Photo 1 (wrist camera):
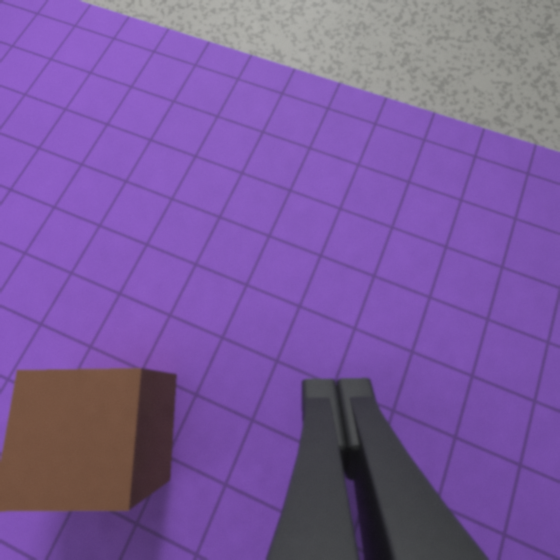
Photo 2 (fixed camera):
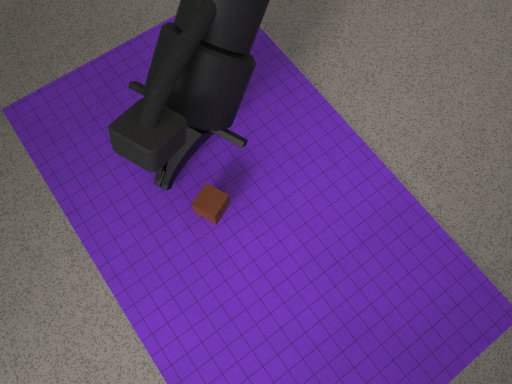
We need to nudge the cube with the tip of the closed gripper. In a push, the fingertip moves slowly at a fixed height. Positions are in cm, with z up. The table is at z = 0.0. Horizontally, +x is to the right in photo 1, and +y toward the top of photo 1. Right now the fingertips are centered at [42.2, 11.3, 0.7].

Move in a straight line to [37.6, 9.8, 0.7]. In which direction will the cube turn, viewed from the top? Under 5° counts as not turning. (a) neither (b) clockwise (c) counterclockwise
b

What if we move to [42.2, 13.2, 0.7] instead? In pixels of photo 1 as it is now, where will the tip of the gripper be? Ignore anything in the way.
[331, 311]
